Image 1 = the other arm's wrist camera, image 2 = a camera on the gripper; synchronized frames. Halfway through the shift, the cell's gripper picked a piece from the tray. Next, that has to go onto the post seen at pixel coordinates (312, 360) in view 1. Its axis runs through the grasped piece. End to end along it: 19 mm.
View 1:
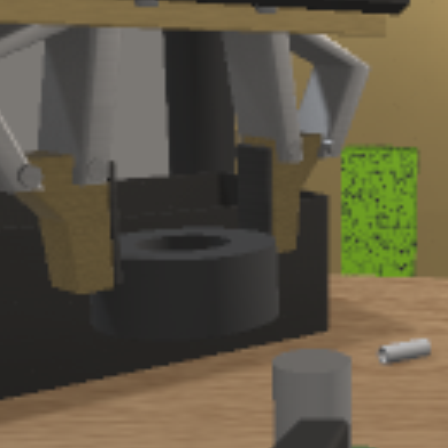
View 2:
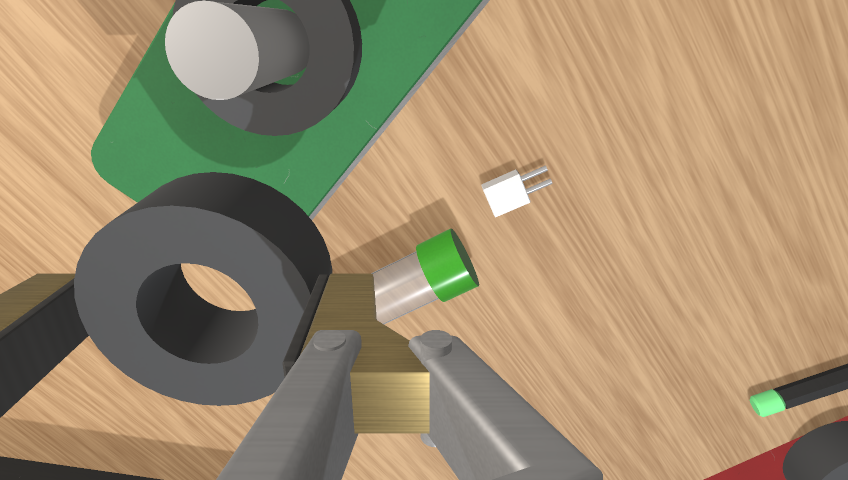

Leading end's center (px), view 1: (187, 316)
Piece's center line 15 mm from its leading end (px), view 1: (184, 257)
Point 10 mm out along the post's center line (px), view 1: (312, 317)
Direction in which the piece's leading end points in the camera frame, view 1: [-0.01, 0.97, 0.23]
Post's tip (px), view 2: (212, 52)
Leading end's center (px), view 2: (232, 268)
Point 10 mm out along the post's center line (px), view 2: (189, 55)
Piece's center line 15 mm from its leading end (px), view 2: (205, 305)
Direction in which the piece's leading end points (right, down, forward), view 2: [0.00, -0.44, 0.90]
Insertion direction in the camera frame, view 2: [0.00, -0.41, 0.91]
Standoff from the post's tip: 1.0 mm
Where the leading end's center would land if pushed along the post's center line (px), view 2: (233, 266)
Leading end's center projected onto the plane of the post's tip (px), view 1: (188, 320)

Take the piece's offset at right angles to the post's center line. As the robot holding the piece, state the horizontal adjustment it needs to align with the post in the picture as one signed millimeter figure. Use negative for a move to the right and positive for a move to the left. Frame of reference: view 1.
-28.0 mm

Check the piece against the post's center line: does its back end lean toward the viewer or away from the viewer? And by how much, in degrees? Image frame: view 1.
Away, 2°

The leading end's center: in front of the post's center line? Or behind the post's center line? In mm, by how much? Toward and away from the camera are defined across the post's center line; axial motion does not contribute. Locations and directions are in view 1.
Behind, 34.7 mm

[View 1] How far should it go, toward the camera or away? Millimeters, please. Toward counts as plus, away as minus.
+34.7 mm
